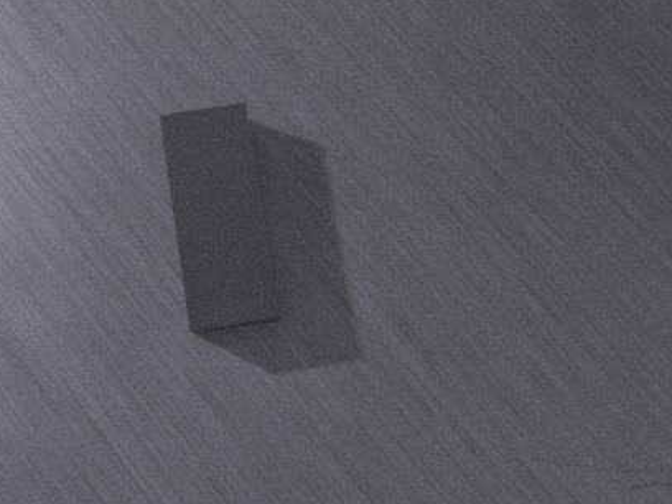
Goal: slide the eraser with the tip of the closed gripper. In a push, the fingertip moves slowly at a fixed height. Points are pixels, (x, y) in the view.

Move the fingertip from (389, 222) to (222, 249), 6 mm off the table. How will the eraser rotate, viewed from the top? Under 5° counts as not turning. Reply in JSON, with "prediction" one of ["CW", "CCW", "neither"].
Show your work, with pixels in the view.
In the view, it goes mostly left.
The center of mass is at (219, 218).
The push's line passes below the center of mass.
Pushing left, below the center of mass, turns it clockwise.
Answer: {"prediction": "CW"}
